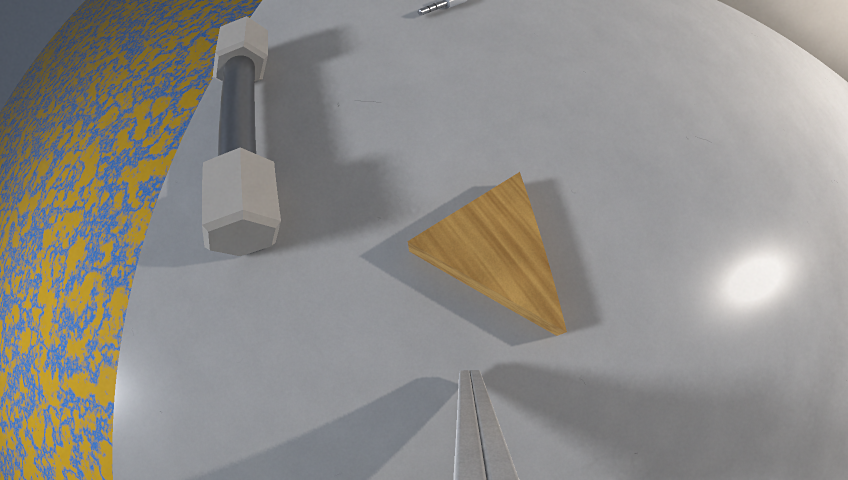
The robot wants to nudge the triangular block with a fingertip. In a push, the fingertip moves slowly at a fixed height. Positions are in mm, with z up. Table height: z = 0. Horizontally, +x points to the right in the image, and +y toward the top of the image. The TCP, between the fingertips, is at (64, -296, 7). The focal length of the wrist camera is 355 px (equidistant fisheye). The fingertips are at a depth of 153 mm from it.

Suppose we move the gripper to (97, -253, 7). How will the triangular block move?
It slides, and turns counterclockwise by about 20° (seen from above).

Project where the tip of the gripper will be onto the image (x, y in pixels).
(532, 285)

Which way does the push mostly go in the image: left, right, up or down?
up

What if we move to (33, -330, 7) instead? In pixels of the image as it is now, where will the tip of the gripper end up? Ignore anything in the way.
(401, 448)

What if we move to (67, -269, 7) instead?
(474, 317)

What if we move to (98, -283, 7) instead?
(538, 344)
